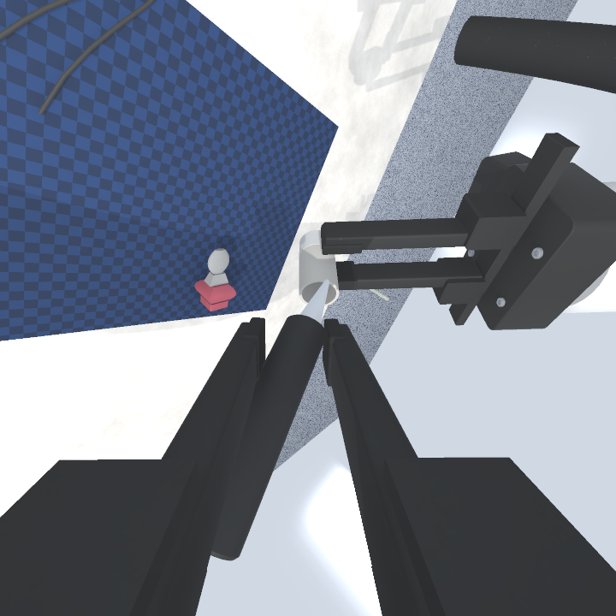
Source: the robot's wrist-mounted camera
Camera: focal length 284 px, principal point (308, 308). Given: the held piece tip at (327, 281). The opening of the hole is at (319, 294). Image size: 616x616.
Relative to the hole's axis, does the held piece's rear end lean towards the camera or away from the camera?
away
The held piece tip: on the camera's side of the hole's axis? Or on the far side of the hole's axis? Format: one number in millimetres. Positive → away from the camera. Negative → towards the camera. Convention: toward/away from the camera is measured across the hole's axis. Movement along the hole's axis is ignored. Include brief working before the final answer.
Tip at (327, 281), hole at (319, 294)
Gap along the axis ≈ 3.6 mm
Pushed straight in, it lands at (326, 275)
Its miss has a component of 18.0 px towards the camera
Scale that way ≈ 1.47 px/mm
Offset = 18.0 / 1.47 = 12.2 mm
Final answer: -12.2
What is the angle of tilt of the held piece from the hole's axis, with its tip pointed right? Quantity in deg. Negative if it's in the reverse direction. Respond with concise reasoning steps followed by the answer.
Tip at (327, 281)
50 mm back along its center line: (282, 380)
If it were straight, that would be at (336, 385)
The difference has a component of 54.1 px left
At about 2.87 px/mm, that's 54.1 / 2.87 = 18.9 mm
Its rear end leans asin(18.9 / 50) = 22° that way, so its tip points right
Final answer: 22
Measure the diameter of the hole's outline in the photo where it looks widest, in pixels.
34 px
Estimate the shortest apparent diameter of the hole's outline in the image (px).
23 px
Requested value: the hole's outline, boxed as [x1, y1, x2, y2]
[301, 282, 336, 305]
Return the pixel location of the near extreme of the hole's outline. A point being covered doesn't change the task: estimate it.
(318, 282)
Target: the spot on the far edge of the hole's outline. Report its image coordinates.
(320, 305)
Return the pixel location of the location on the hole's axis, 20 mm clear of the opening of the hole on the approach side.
(320, 326)
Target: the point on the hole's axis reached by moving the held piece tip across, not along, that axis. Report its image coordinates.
(319, 299)
